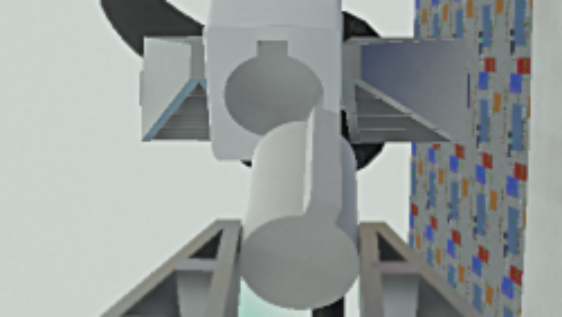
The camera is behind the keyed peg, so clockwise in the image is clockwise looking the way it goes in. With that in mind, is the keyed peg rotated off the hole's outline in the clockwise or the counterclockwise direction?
It's rotated off in the clockwise direction.
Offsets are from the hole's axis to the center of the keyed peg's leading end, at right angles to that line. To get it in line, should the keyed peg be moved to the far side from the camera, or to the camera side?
To the camera side, 2 mm.
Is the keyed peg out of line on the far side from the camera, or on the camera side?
On the far side from the camera, 2 mm.
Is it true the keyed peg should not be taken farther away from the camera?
Yes
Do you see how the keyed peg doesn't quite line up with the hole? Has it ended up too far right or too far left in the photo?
It's ended up too far right.
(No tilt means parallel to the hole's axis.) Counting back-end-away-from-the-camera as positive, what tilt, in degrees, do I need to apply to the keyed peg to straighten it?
5.5 degrees
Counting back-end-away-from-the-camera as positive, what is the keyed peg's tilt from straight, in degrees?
-5.5 degrees
